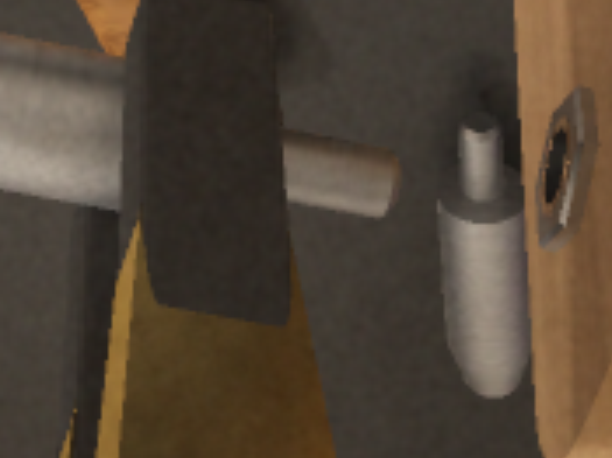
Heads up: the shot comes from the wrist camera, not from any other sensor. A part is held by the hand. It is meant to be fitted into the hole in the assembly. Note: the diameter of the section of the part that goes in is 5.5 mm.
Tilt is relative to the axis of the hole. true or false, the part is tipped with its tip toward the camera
false

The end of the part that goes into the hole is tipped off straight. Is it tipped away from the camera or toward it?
away

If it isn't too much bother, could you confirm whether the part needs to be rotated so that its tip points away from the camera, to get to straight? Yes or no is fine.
No

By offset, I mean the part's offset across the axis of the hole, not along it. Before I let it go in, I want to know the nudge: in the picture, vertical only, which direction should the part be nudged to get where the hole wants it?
Up

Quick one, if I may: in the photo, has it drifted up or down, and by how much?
Down, 4.5 mm

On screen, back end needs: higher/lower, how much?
Higher, 3°

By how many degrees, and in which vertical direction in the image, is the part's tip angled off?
3° up

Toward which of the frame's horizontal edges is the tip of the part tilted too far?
Toward the top edge

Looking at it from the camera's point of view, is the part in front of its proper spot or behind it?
behind

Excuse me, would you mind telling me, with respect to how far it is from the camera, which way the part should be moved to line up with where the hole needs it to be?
Nearer the camera

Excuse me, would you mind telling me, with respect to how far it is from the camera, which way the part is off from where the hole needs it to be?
Too far from the camera
